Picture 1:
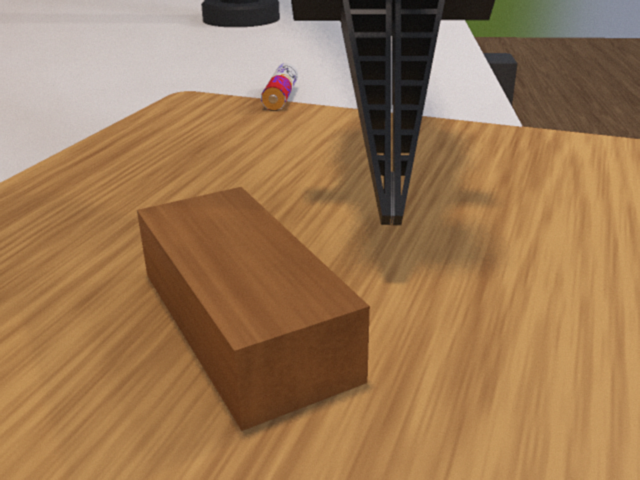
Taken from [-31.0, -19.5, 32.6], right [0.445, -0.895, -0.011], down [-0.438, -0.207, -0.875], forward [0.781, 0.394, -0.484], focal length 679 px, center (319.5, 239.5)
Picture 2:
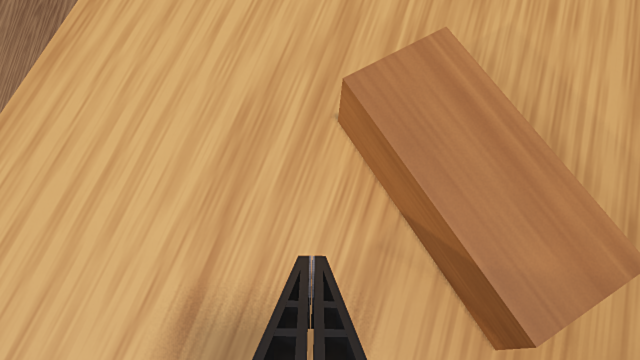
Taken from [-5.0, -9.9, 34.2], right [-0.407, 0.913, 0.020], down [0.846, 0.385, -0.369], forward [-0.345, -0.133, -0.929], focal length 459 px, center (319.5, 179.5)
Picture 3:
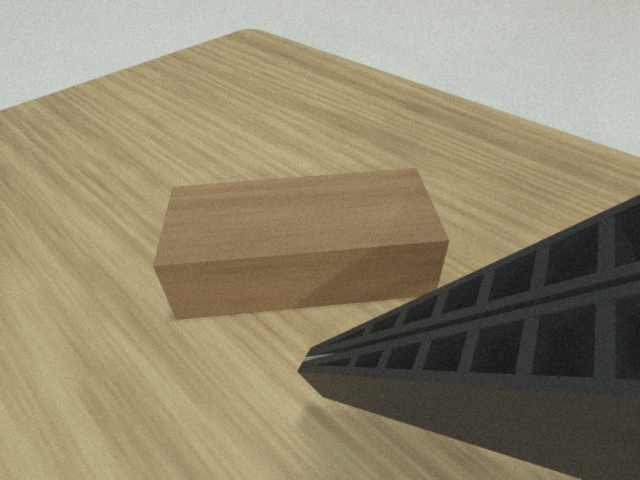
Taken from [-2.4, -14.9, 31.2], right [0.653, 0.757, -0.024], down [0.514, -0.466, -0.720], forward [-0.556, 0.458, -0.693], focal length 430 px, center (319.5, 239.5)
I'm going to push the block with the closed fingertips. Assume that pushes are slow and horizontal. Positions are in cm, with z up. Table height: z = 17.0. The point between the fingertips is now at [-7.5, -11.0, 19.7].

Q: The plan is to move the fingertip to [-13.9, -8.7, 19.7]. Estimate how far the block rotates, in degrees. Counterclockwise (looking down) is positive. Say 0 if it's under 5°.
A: -25
